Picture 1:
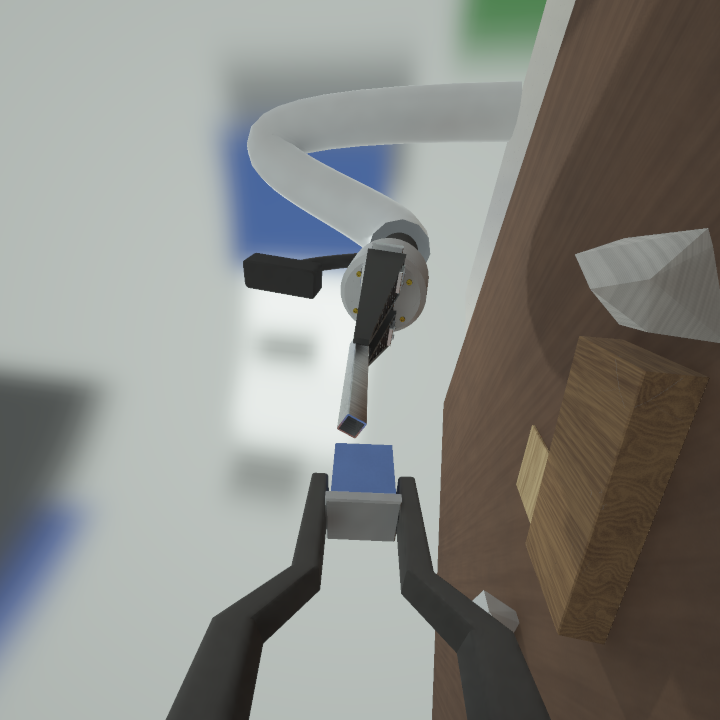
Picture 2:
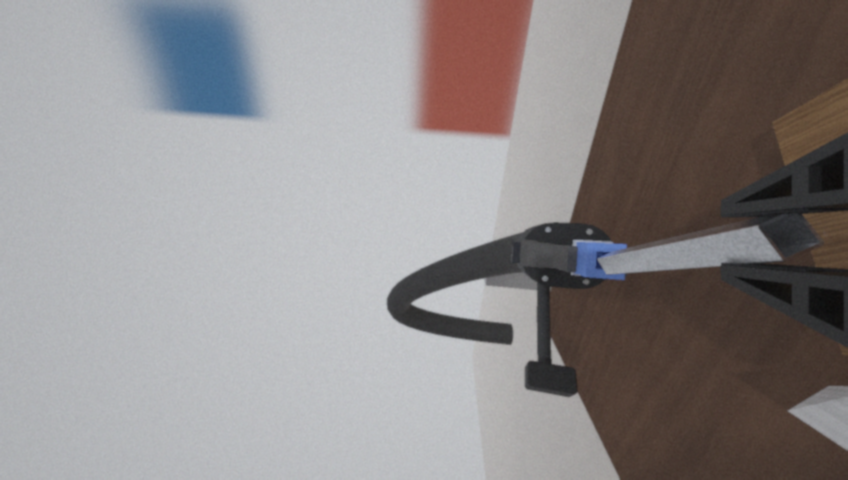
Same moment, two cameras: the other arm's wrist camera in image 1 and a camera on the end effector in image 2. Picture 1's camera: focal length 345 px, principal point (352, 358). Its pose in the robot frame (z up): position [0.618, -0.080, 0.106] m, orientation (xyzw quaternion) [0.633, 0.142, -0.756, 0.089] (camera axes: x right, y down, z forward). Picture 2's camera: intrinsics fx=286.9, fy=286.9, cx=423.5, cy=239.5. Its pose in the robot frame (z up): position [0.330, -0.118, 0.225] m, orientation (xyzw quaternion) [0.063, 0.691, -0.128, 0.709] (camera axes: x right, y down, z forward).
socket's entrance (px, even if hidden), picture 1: (362, 462)
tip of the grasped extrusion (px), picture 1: (351, 426)
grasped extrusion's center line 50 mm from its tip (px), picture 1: (356, 371)
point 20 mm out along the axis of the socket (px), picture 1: (363, 424)
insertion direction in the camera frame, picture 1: [-0.03, 0.58, -0.82]
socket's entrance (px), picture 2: (605, 260)
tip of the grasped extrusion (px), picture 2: (610, 262)
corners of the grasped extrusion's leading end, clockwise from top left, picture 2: (597, 258), (613, 250), (624, 267), (606, 275)
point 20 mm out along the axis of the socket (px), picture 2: (621, 263)
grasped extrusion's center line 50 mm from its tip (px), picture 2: (673, 253)
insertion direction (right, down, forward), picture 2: [0.19, 0.00, 0.98]
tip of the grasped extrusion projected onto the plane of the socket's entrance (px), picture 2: (596, 260)
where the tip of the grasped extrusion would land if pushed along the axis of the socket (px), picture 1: (349, 461)
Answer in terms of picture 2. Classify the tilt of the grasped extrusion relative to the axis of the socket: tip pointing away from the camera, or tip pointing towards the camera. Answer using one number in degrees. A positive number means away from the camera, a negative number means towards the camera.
0
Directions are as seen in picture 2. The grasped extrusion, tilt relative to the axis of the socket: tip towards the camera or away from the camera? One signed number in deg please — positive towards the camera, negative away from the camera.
0
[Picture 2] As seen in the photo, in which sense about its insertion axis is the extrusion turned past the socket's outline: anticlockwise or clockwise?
anticlockwise
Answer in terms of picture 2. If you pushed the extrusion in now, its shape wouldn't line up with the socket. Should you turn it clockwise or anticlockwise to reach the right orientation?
Turn it clockwise.
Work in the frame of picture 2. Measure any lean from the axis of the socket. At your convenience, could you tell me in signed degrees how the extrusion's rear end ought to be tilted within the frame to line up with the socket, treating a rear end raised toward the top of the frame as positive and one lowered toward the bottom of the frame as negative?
-9°
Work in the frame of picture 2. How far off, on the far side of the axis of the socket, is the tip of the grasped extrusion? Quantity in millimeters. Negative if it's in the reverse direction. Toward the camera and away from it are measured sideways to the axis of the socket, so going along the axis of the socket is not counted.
-5
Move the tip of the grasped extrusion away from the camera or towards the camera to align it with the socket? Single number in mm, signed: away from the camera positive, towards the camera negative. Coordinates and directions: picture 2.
+5
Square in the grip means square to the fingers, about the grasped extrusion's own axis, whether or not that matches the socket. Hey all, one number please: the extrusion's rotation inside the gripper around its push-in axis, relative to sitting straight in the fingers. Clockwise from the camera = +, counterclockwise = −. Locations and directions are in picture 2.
-27°
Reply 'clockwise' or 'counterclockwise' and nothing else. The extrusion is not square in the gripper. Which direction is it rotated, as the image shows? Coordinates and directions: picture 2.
counterclockwise
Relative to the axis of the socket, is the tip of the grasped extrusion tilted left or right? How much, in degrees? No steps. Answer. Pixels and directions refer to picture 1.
left, 1°
